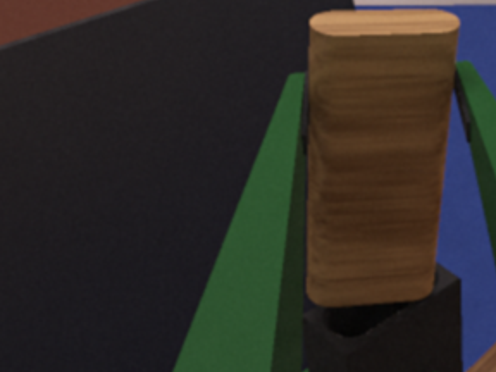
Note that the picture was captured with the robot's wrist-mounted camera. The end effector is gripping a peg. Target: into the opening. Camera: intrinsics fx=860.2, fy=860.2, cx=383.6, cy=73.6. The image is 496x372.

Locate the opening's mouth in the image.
(382, 295)

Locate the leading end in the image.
(370, 286)

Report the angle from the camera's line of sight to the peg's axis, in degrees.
48

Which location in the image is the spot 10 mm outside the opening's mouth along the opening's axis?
(379, 264)

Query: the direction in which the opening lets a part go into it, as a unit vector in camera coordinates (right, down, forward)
[0.06, 0.88, 0.48]

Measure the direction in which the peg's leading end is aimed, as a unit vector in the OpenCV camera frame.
[-0.05, 0.88, 0.47]

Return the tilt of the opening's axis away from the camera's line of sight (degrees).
47

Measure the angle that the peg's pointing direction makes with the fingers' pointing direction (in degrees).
90

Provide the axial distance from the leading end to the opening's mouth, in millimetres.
4.2

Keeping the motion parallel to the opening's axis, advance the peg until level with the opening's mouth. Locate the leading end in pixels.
(371, 299)

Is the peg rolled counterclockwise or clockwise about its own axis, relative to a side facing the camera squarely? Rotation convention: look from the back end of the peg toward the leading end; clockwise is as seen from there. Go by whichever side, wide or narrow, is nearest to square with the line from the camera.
counterclockwise

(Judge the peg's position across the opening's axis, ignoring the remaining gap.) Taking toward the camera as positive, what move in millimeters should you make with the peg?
-1.0 mm

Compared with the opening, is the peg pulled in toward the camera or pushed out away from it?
Pulled in

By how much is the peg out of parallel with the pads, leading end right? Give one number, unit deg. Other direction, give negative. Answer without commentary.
-6

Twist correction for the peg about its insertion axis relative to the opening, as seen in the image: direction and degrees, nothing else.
counterclockwise 31°

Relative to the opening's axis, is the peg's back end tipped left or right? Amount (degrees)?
6° right

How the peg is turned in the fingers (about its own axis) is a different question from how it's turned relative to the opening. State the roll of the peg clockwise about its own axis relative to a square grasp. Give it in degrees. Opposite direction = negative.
-7

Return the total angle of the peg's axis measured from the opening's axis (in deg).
6
